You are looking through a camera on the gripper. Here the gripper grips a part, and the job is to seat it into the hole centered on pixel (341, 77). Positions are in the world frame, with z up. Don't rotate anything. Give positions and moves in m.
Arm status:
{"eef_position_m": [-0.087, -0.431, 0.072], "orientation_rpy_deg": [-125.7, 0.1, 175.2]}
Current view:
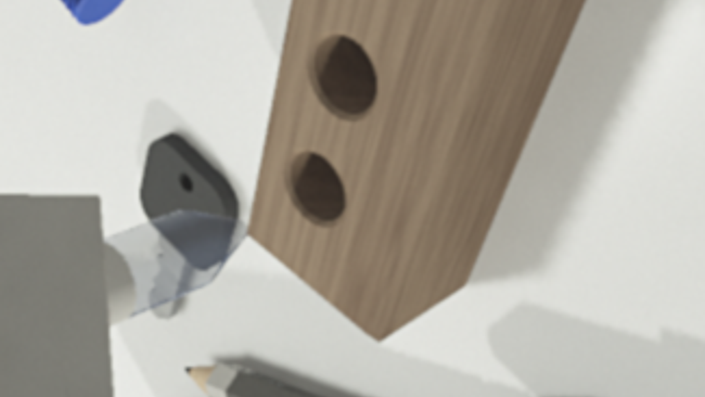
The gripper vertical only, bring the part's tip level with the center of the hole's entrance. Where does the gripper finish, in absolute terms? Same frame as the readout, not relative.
[-0.087, -0.431, 0.050]
